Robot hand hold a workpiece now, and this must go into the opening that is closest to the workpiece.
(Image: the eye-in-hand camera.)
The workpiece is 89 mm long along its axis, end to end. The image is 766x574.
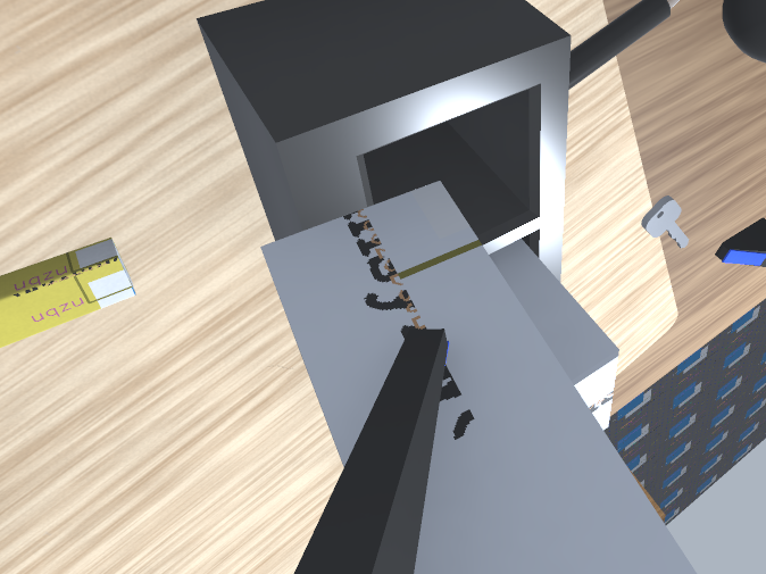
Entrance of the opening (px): (461, 190)
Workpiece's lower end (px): (366, 264)
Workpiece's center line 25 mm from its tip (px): (411, 355)
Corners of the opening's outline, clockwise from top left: (367, 159), (533, 93), (533, 214), (392, 284)
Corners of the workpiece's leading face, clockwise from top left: (265, 244), (434, 182), (444, 280), (301, 343)
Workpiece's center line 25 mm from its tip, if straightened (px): (420, 347)
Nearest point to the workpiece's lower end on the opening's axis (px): (471, 201)
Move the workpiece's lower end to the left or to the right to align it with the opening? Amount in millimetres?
26.1 mm right
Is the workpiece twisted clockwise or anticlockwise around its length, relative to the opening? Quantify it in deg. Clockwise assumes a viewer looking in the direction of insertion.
0°
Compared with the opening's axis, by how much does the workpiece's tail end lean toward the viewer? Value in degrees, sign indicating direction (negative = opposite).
-1
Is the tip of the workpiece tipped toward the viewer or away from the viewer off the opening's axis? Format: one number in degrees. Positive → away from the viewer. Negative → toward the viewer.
-1
